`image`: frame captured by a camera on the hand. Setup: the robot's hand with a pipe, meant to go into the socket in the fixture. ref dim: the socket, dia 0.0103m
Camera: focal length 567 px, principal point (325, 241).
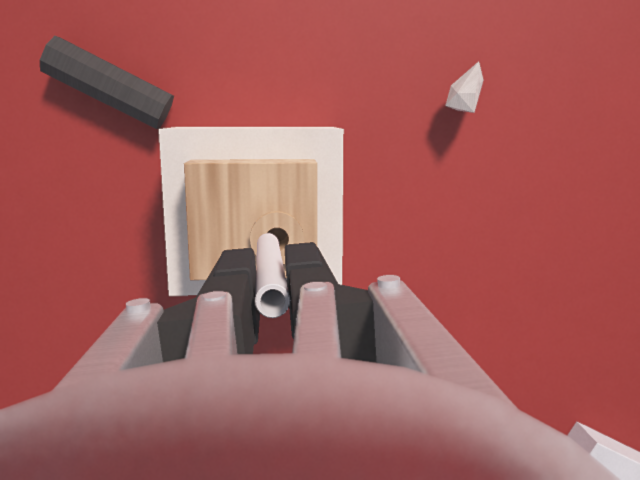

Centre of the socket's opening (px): (277, 239)
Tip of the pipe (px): (267, 244)
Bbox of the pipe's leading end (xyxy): [257, 233, 278, 254]
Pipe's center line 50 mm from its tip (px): (270, 269)
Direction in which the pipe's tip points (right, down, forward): [-0.11, -0.15, 0.98]
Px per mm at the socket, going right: 2.3

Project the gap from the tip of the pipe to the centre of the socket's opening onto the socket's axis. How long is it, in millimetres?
Hard to tell from nearly end-on: about 20 to 46 mm. A side view would settle it.
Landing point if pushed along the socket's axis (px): (268, 231)
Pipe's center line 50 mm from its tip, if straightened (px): (265, 280)

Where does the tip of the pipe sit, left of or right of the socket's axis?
Left

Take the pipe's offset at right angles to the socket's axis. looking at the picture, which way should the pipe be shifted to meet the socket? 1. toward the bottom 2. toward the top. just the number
1

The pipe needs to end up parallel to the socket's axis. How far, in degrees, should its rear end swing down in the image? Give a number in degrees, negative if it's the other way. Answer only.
4

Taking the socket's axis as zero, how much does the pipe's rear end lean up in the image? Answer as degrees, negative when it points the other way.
4
